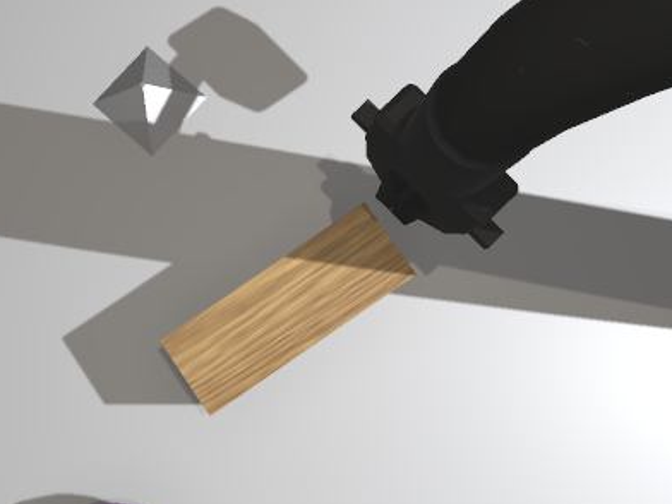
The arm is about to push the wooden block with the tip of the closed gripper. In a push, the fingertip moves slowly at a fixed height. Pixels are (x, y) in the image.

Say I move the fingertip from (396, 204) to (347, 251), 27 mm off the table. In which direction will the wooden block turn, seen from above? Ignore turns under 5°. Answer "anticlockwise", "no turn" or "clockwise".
no turn
